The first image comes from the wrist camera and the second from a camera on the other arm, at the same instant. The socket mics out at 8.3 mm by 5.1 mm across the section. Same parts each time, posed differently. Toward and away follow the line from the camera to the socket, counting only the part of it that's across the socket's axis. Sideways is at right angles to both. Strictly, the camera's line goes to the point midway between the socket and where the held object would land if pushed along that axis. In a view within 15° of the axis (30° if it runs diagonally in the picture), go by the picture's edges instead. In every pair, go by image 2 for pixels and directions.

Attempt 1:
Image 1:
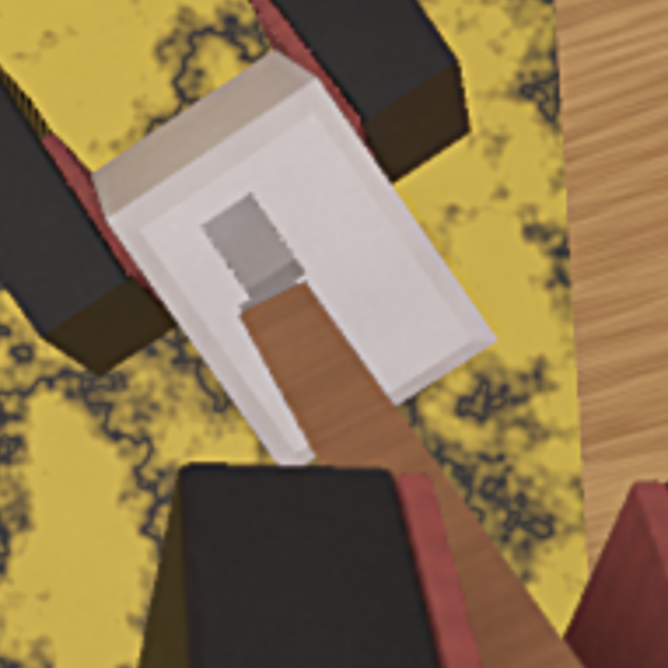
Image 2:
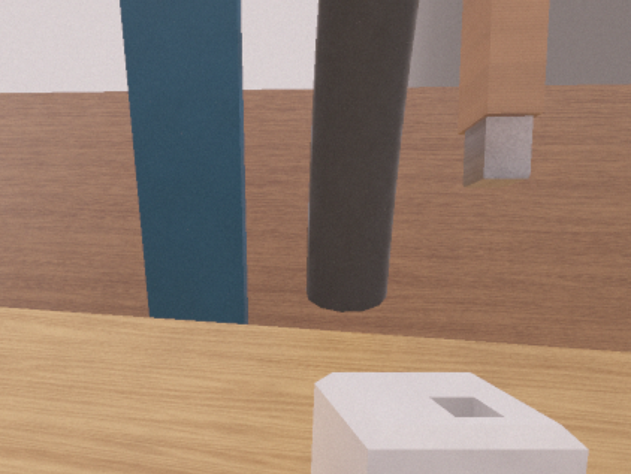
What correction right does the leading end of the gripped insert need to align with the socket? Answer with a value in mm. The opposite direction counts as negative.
-1

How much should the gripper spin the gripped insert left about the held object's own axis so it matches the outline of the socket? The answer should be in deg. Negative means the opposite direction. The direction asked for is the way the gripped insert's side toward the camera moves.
-6

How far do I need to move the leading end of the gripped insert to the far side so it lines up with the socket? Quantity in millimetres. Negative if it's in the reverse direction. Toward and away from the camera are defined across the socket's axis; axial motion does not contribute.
-1

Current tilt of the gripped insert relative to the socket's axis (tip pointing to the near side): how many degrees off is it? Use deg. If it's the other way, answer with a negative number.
+6
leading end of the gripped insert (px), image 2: (494, 183)
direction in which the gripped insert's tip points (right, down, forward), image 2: [0.00, 0.99, 0.10]
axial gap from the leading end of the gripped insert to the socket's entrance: 23 mm

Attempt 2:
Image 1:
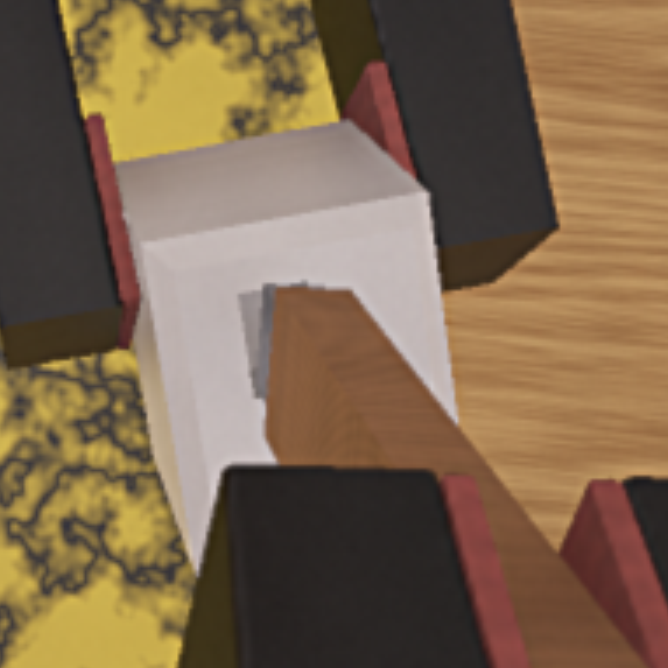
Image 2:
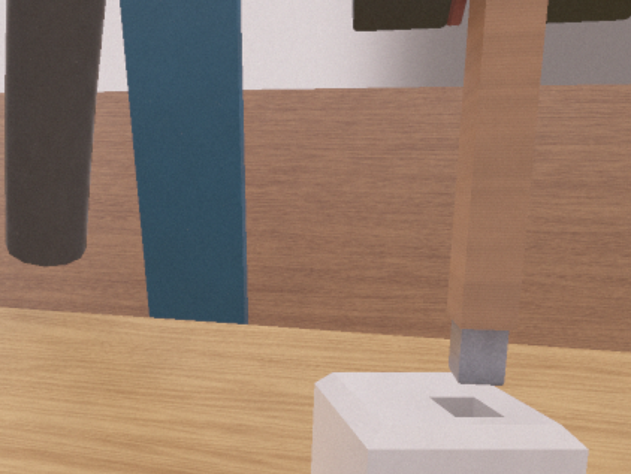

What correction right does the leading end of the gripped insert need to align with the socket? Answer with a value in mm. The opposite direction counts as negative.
-1

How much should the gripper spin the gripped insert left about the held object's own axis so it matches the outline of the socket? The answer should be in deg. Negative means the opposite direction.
-13

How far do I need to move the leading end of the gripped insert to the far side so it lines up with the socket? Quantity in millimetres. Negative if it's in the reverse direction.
+2

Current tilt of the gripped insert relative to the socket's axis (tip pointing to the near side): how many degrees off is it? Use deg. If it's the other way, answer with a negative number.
0
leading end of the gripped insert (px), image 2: (474, 376)
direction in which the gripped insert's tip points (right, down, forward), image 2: [0.00, 0.98, 0.20]
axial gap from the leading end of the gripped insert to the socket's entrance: 4 mm

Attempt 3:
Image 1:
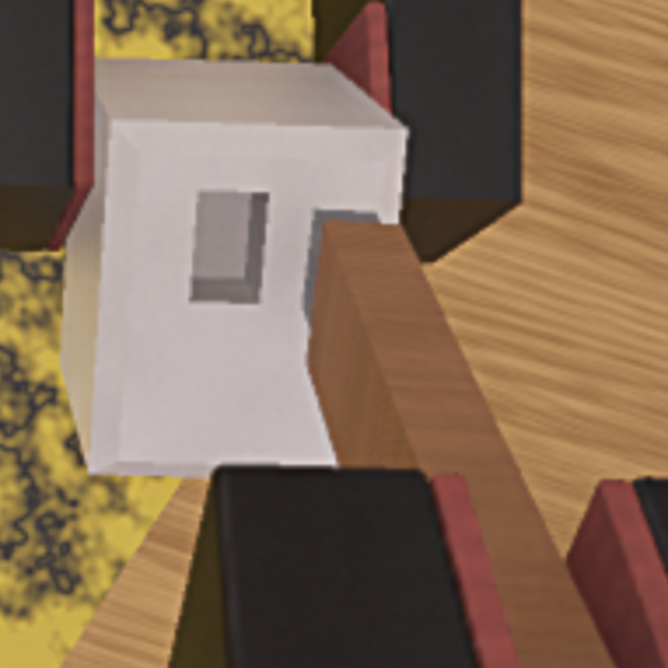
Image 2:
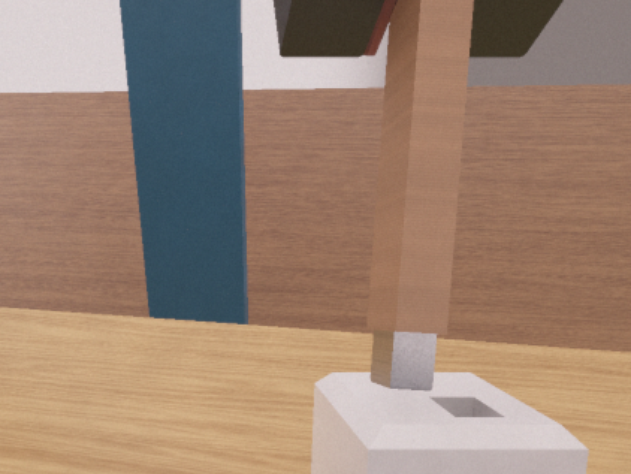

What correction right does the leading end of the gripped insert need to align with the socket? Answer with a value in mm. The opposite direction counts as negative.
+7

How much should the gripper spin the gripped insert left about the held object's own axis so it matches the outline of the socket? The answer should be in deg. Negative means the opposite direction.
0

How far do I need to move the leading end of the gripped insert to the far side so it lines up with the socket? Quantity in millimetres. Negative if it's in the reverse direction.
+3

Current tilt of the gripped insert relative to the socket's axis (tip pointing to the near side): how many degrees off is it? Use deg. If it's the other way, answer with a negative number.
+9
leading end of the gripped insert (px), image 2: (399, 386)
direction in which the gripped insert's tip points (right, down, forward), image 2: [-0.06, 1.00, 0.06]
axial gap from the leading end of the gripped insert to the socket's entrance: 2 mm

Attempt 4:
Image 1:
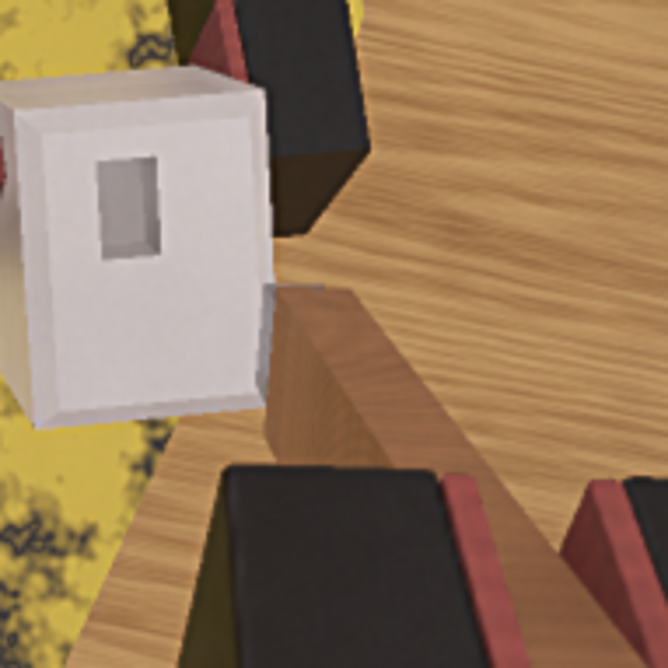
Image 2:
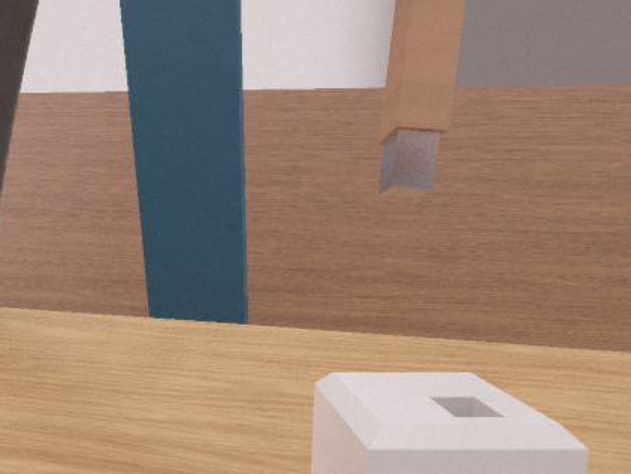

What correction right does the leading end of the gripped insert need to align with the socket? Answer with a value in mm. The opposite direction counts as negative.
+8

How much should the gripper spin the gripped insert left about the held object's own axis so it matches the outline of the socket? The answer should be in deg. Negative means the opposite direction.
-6

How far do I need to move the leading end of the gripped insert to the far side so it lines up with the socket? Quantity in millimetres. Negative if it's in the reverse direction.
-3

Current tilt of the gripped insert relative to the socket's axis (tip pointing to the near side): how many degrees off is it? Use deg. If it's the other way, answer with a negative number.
+7
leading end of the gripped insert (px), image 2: (404, 192)
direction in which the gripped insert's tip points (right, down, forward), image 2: [-0.10, 0.99, 0.10]
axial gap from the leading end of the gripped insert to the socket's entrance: 22 mm

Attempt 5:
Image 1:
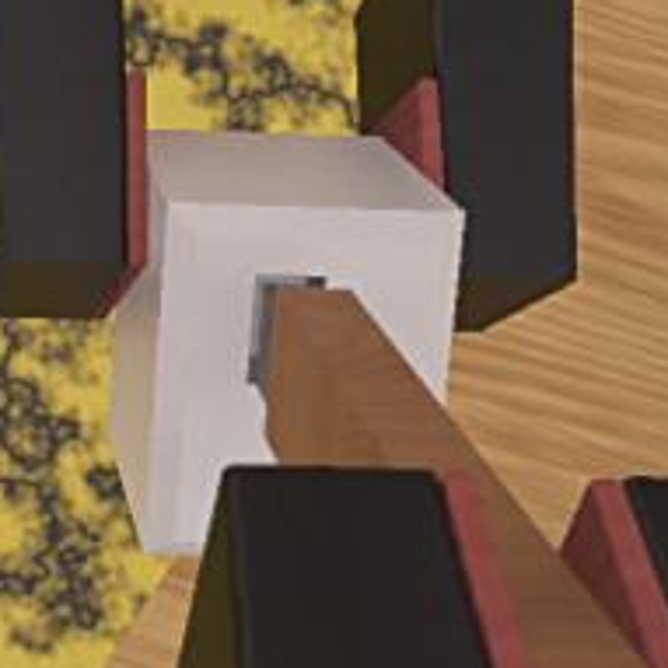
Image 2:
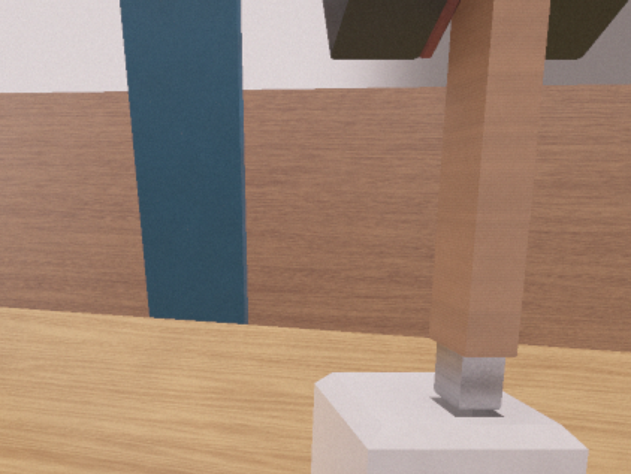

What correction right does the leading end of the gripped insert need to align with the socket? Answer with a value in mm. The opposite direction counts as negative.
0

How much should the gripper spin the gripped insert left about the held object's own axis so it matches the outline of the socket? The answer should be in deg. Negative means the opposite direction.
0

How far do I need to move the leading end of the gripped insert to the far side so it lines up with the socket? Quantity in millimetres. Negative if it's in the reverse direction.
0

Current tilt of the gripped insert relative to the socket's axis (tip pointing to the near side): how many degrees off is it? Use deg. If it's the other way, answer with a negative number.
0
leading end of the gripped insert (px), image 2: (465, 400)
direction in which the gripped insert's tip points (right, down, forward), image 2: [0.00, 0.98, 0.20]
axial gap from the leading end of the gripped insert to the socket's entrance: 1 mm
